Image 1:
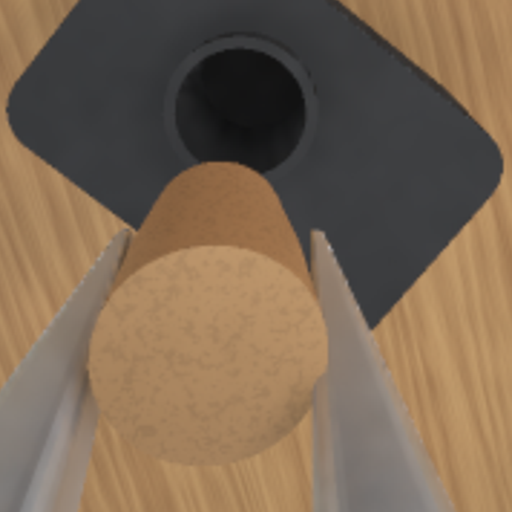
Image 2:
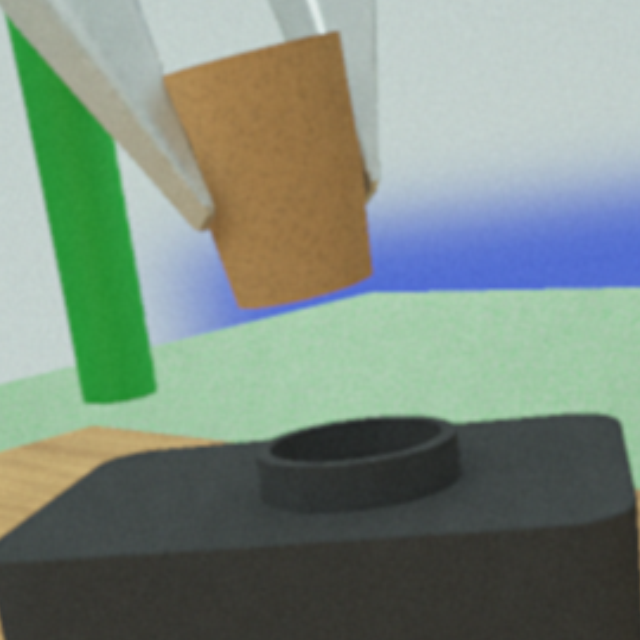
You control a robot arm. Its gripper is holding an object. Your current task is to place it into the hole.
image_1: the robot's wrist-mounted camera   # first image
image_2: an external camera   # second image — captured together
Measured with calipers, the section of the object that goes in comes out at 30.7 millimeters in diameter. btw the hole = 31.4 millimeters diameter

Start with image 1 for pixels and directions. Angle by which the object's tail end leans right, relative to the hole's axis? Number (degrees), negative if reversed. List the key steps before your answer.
Leading end at (218, 224)
30 mm back along its center line: (213, 308)
If it were straight, that would be at (191, 308)
The difference has a component of 21.0 px right
At about 6.45 px/mm, that's 21.0 / 6.45 = 3.3 mm
Its tail end leans asin(3.3 / 30) = 6° that way, so its leading end points left
Answer: 6
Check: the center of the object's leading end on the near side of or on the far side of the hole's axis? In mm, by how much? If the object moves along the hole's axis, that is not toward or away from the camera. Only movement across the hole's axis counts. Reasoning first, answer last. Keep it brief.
Image 1: leading end at (218, 224), hole at (240, 113)
Image 2: leading end at (305, 289), hole at (355, 439)
Let g be the gap along the axis, d the offset away from image 1's camera, and s the offset to the right in image 1
s ≈ 3.4 mm
In image 1 it looks 22.0 mm out along the axis: 0.28 g + 0.96 d - 0.04 s = 22.0
In image 2 it looks 28.8 mm out along the axis: 0.98 g + 0.22 d - 0.03 s = 28.8
Solving: g = 26.0 mm, d = 15.5 mm
Answer: far side, 15.5 mm
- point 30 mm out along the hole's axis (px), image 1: (224, 154)
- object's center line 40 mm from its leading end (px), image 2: (252, 66)
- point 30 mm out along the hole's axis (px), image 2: (334, 271)
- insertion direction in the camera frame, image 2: [0.13, 0.95, 0.29]
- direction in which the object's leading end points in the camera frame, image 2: [0.23, 0.92, 0.32]
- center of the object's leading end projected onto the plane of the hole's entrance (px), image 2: (323, 426)
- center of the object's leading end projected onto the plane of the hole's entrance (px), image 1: (233, 177)
